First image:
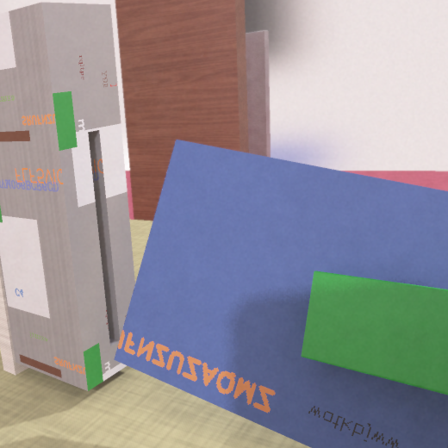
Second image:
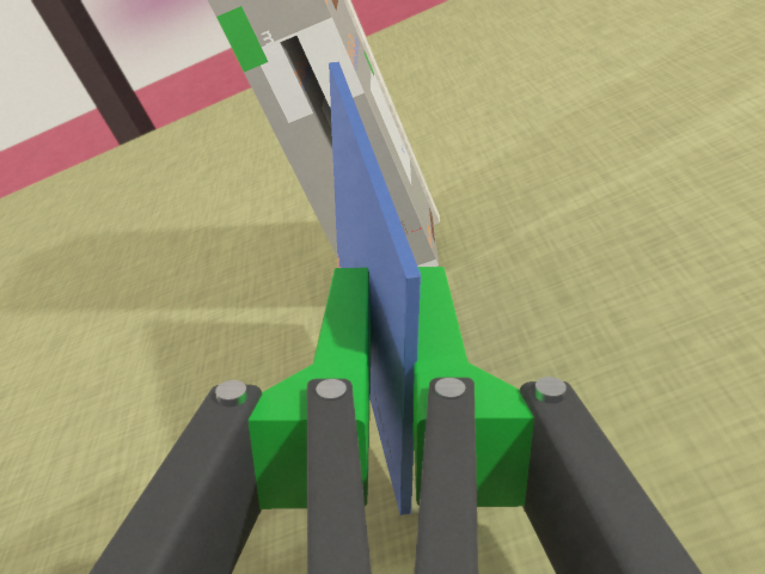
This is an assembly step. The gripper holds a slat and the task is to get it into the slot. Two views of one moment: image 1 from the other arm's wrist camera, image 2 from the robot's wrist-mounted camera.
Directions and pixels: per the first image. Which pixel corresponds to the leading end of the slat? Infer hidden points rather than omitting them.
[145, 251]
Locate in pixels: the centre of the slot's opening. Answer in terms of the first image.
[105, 242]
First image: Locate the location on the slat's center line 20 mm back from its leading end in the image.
[216, 274]
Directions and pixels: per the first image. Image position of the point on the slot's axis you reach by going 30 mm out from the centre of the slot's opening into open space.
[195, 256]
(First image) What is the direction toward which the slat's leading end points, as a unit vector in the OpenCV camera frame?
[-0.81, -0.27, 0.52]
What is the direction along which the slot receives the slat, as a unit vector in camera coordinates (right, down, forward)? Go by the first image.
[-0.72, -0.11, 0.69]
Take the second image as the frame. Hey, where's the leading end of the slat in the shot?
[338, 180]
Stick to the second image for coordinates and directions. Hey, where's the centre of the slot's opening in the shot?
[341, 153]
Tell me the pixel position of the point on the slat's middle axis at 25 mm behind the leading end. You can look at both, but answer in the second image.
[357, 241]
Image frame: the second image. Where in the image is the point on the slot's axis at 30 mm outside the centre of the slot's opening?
[335, 205]
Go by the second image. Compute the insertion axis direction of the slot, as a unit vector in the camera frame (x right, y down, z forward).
[0.00, -0.53, 0.85]
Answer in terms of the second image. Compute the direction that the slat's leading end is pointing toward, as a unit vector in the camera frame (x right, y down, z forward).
[-0.20, -0.63, 0.75]
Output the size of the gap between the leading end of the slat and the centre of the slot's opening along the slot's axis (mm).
15
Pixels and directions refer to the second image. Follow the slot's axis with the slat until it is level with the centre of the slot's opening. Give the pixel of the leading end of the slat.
[341, 156]
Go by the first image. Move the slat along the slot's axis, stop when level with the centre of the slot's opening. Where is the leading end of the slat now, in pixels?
[104, 245]
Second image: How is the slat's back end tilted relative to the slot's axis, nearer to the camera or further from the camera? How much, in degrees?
7 degrees further
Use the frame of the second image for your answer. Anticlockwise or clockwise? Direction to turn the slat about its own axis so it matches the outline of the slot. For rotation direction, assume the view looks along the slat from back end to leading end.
anticlockwise
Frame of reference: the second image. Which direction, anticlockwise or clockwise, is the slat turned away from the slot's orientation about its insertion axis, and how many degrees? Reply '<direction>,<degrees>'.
clockwise,21
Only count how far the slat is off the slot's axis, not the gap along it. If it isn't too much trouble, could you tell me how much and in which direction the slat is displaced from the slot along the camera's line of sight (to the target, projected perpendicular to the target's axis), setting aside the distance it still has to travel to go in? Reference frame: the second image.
1 mm away from the camera
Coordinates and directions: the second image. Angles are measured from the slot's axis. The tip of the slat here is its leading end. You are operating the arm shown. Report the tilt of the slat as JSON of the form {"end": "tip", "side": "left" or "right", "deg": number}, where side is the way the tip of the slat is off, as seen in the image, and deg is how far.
{"end": "tip", "side": "left", "deg": 13}
